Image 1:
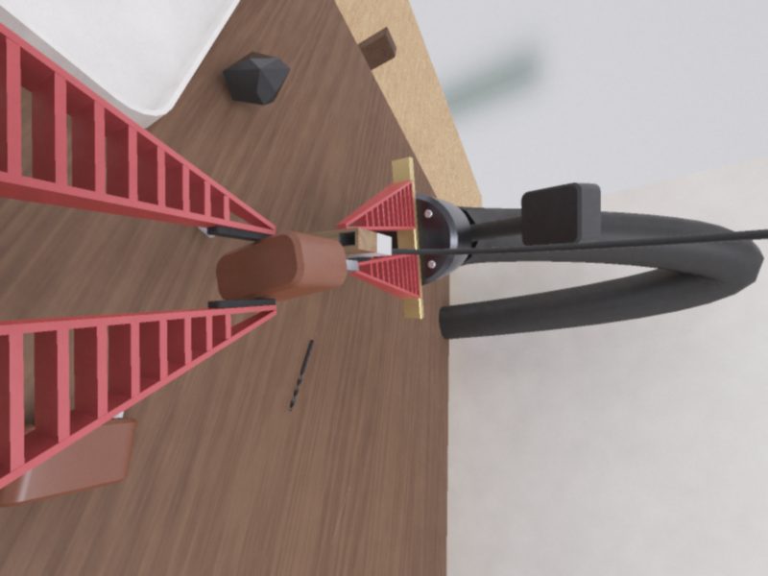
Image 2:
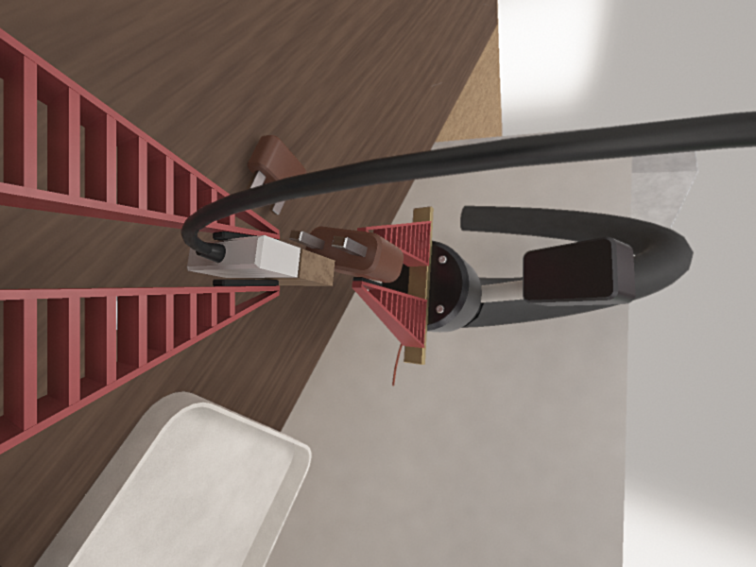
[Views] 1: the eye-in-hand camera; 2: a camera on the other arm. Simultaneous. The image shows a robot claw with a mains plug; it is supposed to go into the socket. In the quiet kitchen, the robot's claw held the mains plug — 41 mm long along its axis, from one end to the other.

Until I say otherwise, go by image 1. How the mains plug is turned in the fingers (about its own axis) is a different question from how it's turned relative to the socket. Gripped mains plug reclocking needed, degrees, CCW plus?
-10.3°
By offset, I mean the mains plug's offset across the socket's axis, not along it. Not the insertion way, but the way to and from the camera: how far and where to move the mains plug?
6.8 mm farther from the camera
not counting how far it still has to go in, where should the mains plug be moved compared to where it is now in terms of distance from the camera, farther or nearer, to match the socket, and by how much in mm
farther, 6.8 mm
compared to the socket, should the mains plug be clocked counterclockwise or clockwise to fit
clockwise
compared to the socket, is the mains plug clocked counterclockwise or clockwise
counterclockwise
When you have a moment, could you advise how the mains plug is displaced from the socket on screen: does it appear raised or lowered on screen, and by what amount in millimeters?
Lowered, 13.4 mm
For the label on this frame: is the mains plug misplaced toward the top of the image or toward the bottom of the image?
Bottom
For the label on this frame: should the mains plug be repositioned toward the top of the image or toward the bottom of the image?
Top
